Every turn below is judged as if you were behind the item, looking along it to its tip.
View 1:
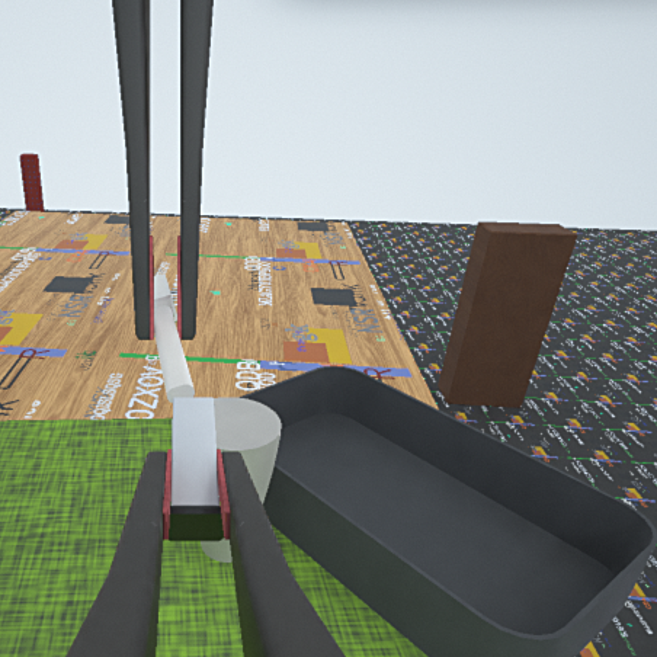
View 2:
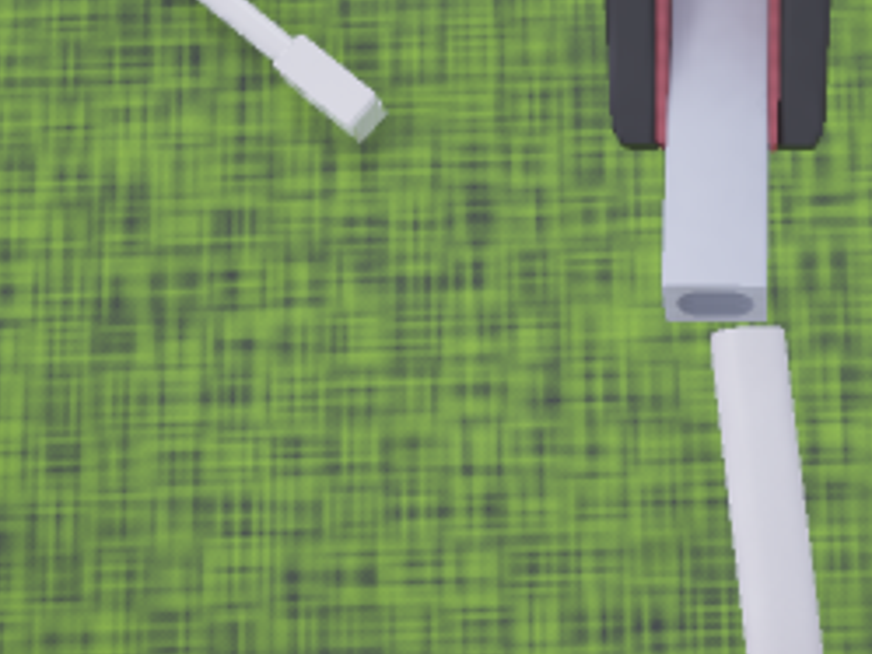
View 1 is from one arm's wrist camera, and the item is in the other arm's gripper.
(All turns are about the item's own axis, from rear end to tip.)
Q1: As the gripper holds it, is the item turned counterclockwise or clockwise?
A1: Clockwise

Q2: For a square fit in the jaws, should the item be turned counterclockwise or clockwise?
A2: Counterclockwise
